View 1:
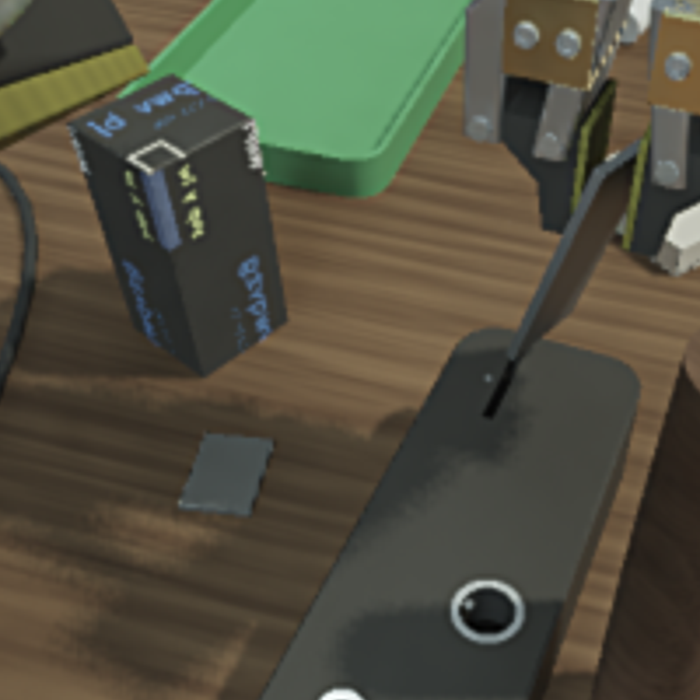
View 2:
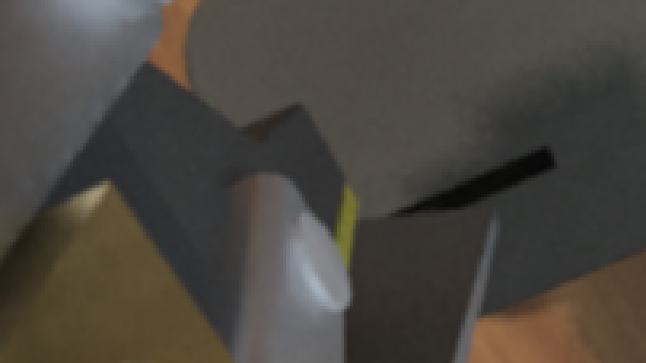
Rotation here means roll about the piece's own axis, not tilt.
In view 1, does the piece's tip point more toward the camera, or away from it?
away

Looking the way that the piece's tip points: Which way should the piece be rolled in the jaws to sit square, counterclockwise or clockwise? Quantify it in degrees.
counterclockwise, 18°

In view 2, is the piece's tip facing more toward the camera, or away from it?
away
